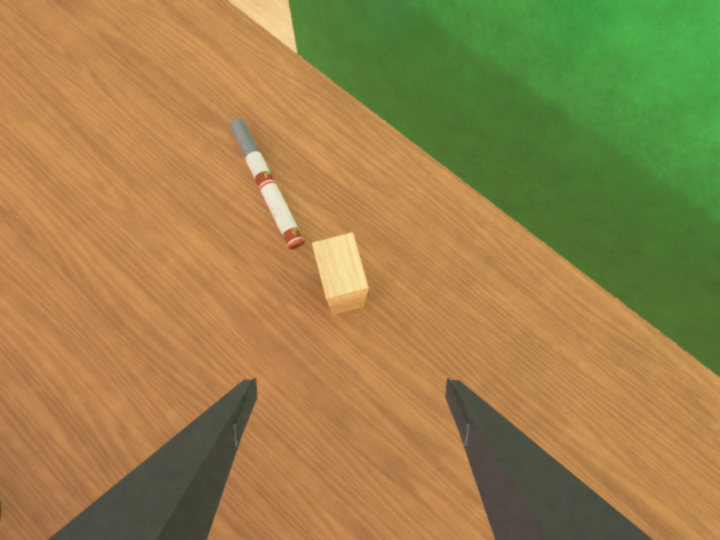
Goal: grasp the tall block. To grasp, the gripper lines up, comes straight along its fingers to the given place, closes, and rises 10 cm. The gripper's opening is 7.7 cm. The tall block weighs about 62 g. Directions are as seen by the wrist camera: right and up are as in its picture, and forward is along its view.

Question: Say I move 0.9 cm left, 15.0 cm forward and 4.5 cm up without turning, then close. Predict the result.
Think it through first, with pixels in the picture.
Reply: Open fingertips: (298, 273) and (392, 274)
Their height above the table: 3.4 cm
Way in: clear.
The fingers overlap it by 6.2 cm from their tips.
Width at the pads: 3.3 cm
Once gripped, the pads press on it head-on.
Weight: about 62 g
Center of mass: (341, 279)
The pads can hold that.
Answer: It's held firmly, and lifts cleanly.
